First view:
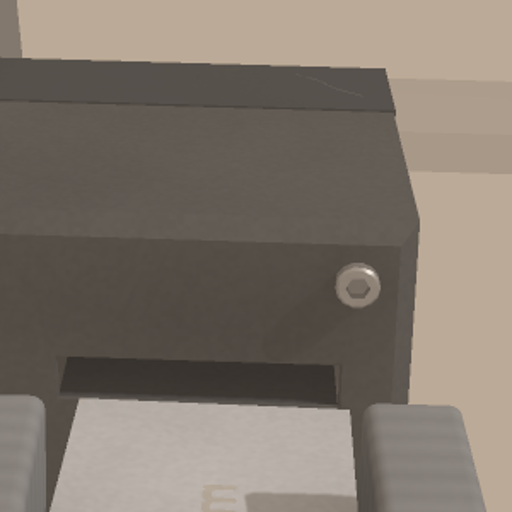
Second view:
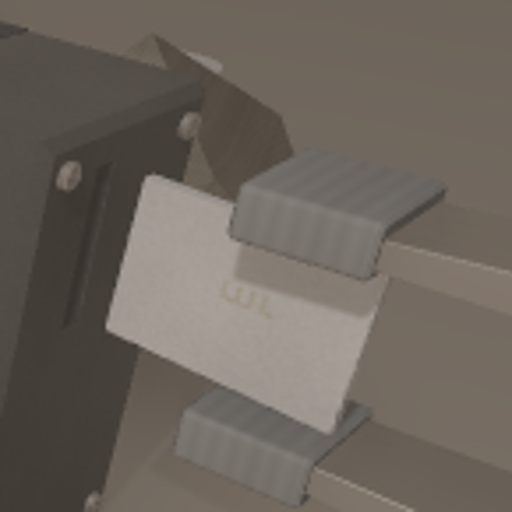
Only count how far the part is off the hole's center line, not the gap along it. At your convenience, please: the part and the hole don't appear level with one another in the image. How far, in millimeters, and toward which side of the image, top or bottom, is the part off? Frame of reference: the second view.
Toward the top, 1 mm
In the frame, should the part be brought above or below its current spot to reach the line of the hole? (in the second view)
Below
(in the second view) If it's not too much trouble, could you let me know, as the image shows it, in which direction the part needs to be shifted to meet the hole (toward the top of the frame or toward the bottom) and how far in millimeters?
Toward the bottom of the frame, 1 mm
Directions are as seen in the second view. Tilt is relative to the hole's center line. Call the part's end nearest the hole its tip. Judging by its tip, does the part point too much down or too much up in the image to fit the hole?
up
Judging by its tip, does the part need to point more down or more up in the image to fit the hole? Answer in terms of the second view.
down
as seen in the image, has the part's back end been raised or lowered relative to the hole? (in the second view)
it's been lowered.
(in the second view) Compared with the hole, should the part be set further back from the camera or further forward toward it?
Further back
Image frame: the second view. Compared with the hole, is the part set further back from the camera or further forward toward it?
Further forward
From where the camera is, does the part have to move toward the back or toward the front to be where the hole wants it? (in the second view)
back
